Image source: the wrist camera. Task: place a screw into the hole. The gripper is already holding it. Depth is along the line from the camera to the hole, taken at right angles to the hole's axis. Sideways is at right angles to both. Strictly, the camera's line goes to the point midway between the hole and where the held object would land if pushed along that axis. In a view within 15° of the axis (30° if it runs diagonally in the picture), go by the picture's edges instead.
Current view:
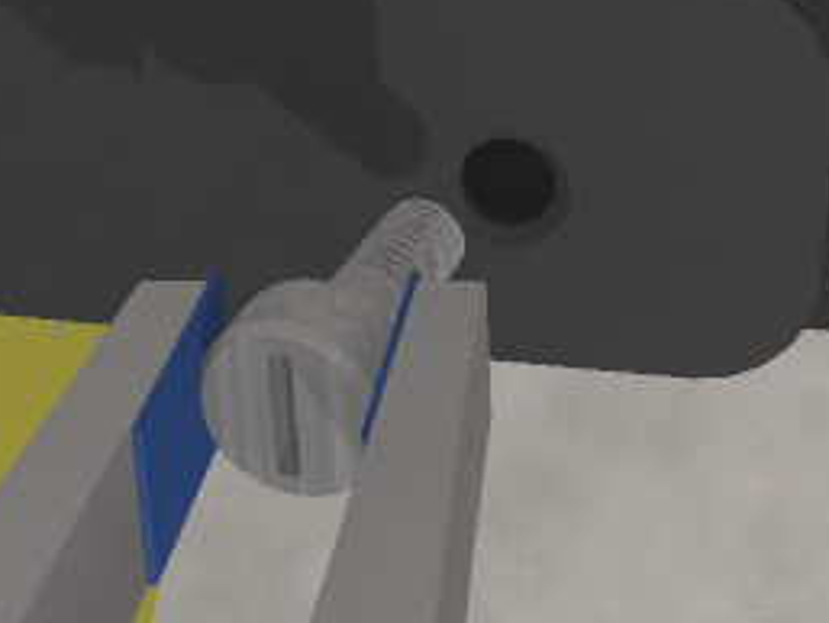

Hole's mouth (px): (504, 189)
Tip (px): (424, 236)
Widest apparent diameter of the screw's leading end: 86 px
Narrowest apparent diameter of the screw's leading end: 71 px
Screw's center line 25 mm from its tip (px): (298, 398)
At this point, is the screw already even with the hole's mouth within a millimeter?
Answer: No
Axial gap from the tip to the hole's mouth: 8 mm
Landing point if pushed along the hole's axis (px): (445, 193)
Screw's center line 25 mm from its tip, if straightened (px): (344, 400)
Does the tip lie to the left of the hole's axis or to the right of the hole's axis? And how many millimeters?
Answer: Left, 5 mm
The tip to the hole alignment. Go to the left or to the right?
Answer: Right
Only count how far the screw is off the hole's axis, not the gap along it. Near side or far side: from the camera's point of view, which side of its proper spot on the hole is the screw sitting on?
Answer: Far side
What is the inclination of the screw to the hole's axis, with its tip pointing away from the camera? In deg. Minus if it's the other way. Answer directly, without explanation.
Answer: -4
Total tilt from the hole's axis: 8°
